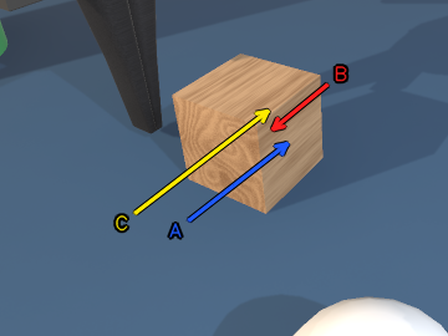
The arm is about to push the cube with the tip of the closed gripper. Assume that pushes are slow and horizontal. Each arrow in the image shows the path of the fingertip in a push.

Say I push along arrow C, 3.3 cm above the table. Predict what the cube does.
It slides, and turns counterclockwise by about 20° (seen from above).
